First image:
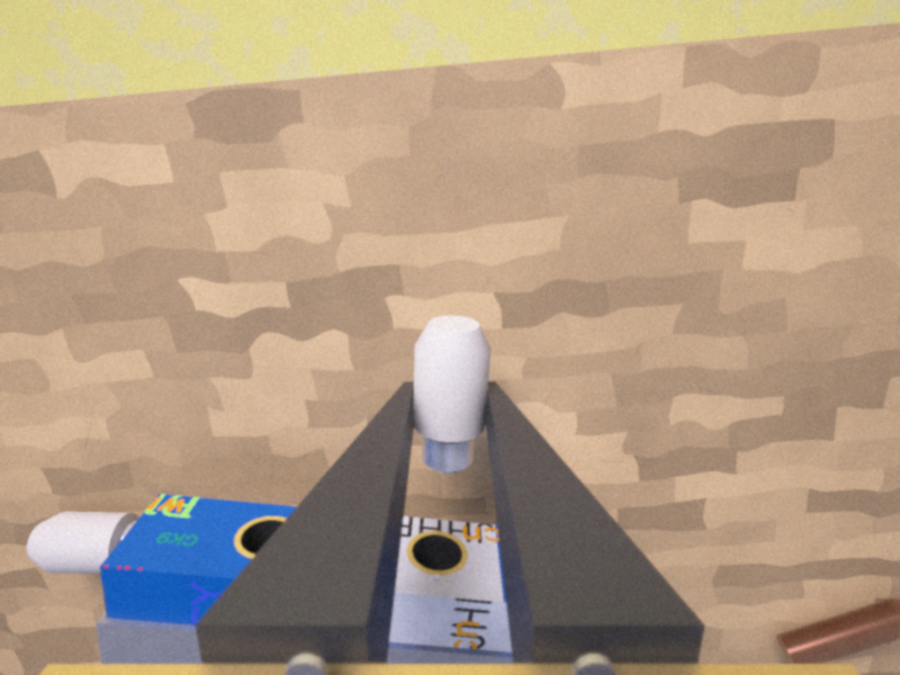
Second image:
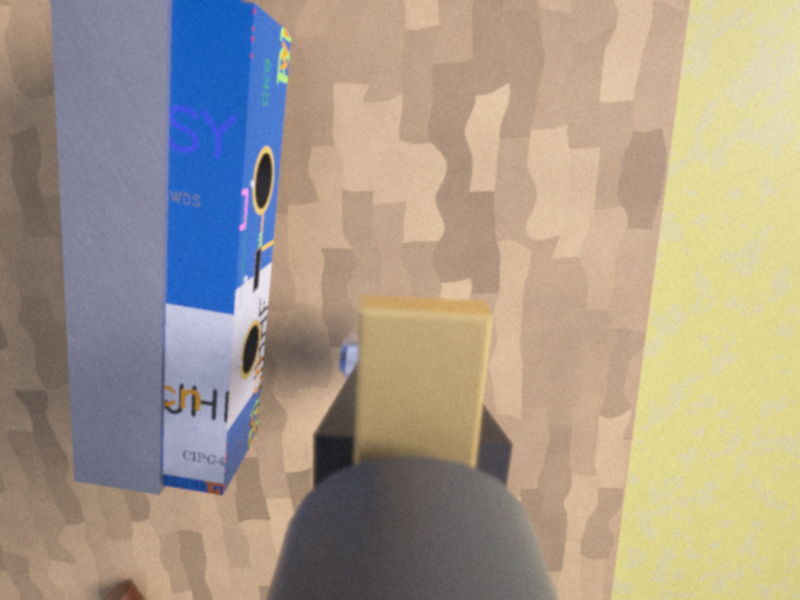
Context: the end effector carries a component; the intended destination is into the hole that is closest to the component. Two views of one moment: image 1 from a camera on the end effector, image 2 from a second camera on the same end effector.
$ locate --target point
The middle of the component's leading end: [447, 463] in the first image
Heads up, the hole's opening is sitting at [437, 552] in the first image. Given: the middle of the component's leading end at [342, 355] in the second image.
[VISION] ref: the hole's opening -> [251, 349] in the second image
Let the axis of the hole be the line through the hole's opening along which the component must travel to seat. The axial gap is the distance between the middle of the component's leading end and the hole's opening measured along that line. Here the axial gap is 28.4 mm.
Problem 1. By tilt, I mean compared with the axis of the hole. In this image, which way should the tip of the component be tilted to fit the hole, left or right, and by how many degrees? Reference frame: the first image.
Left, 4 degrees

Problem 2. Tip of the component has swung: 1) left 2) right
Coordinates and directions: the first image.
2
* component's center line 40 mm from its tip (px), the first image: [453, 341]
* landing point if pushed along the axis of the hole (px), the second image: [257, 341]
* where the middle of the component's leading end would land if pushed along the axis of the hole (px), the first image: [437, 538]

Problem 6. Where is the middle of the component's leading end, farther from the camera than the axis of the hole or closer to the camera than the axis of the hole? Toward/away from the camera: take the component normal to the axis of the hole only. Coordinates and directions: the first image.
farther
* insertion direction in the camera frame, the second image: [-0.99, -0.17, -0.01]
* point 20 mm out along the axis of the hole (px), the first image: [444, 499]
